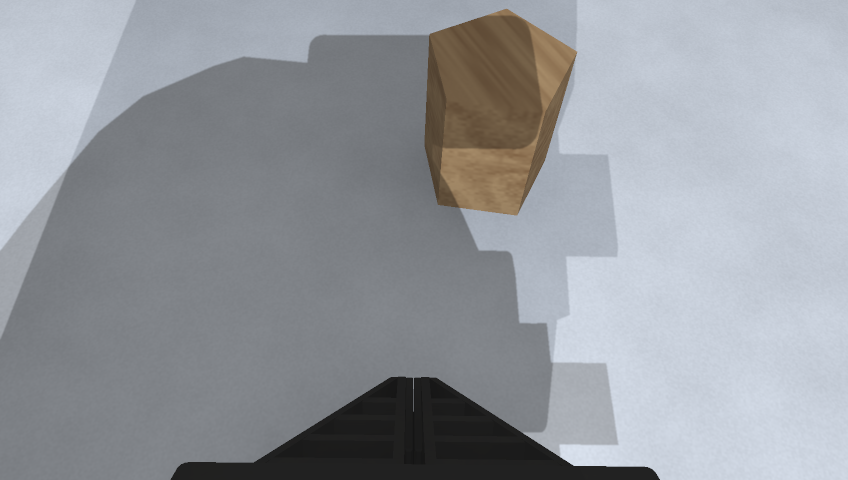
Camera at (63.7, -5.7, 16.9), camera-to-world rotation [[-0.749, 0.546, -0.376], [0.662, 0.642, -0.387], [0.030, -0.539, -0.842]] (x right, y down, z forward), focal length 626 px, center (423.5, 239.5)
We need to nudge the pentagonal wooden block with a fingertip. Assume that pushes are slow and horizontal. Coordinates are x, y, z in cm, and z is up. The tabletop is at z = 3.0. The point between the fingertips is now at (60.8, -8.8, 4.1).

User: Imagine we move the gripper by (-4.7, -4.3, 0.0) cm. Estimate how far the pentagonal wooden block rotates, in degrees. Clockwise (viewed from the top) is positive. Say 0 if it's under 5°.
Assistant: 14

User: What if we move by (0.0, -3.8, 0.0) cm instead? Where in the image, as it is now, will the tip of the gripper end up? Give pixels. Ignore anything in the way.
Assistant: (305, 276)
